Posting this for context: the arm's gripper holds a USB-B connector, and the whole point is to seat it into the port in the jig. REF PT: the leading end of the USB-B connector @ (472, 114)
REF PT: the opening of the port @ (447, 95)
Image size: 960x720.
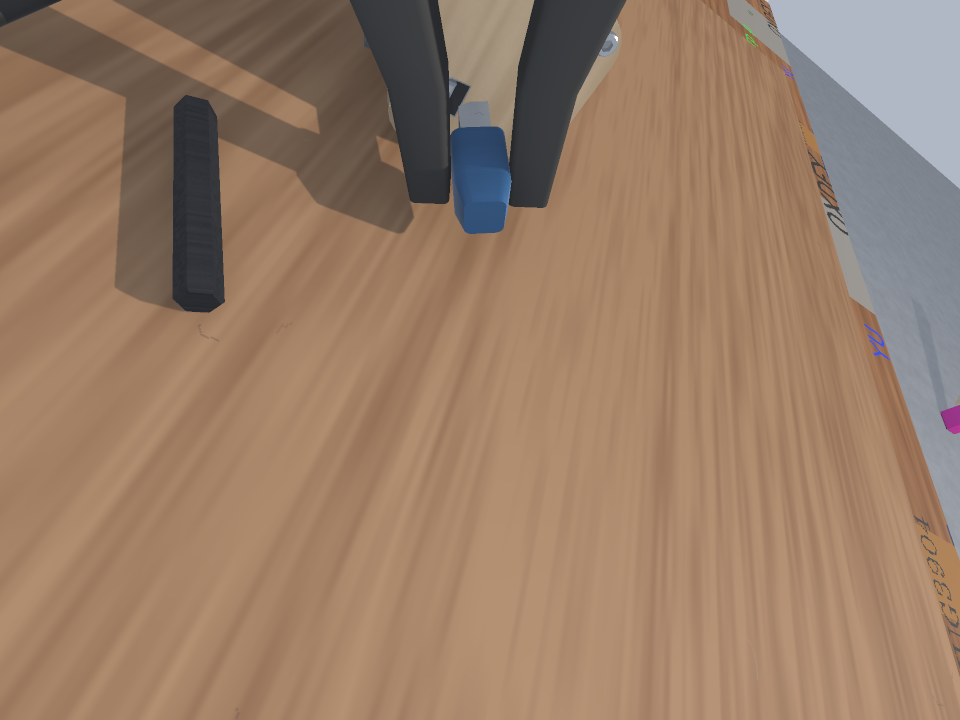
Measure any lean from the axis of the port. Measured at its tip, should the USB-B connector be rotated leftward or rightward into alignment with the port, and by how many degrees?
Leftward, 2°
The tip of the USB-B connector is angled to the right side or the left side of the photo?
It is angled to the right side.
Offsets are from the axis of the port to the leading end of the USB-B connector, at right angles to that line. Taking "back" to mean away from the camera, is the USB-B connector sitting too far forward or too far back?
too far back
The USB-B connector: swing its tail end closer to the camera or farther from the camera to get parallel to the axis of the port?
closer
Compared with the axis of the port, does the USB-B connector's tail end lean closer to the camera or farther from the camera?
farther
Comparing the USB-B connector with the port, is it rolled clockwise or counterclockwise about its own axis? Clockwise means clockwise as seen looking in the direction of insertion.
counterclockwise
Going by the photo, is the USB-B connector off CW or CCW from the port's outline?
It's off 27° CCW.
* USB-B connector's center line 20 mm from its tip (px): (479, 174)
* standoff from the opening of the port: 2.4 mm
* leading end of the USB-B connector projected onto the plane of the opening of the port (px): (471, 108)
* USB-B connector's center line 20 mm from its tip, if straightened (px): (481, 169)
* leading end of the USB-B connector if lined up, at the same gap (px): (448, 101)
